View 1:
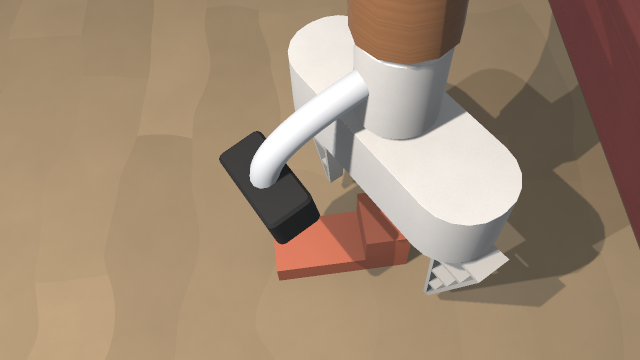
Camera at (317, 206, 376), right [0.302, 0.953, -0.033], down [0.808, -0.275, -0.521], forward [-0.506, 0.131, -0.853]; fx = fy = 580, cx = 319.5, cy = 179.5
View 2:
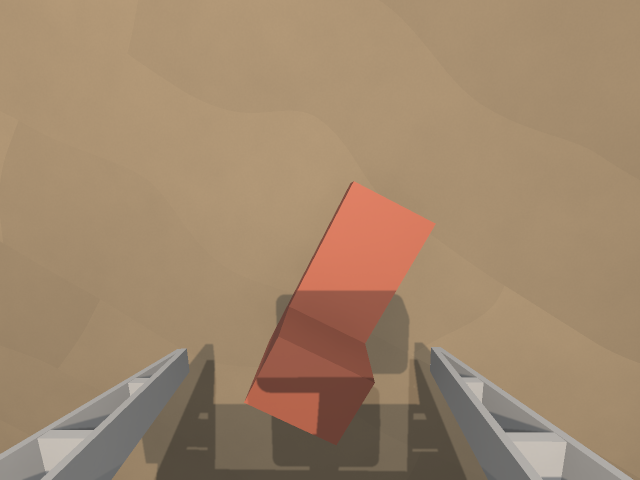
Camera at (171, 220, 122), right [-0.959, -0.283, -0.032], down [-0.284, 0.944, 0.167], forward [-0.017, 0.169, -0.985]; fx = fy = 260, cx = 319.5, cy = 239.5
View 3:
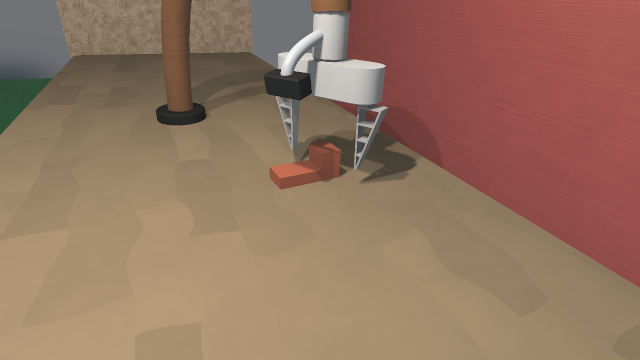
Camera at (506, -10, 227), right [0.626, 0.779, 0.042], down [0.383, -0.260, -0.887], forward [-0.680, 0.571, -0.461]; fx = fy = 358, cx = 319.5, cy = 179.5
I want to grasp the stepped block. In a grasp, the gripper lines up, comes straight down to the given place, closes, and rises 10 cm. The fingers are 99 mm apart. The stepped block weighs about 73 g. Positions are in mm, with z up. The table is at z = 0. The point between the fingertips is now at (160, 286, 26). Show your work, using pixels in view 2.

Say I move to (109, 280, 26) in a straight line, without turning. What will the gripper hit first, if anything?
Path of the gripper's tip: (307, 359) to (430, 382)
Height above the table: 26 mm to 26 mm
After 28 mm, a finger hits the stepped block at (255, 375).
Answer: The stepped block
